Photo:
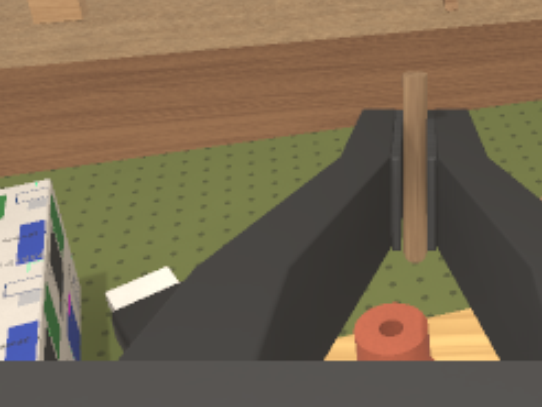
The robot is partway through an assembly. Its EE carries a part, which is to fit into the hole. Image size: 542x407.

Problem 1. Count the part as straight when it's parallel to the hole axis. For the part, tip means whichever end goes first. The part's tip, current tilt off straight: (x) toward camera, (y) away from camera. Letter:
x
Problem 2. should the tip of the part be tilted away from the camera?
yes
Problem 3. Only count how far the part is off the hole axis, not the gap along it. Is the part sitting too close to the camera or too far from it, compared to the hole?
Too close
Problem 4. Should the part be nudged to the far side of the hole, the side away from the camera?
Yes
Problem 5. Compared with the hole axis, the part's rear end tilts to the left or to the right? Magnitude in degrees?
Right, 4.4°
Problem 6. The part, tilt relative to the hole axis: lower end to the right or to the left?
Left
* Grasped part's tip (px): (415, 261)
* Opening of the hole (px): (391, 328)
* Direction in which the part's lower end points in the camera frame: [0.00, 0.97, 0.22]
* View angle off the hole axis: 48.6°
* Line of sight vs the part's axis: 63.2°
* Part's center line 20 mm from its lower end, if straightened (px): (408, 175)
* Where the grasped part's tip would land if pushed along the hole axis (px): (420, 329)
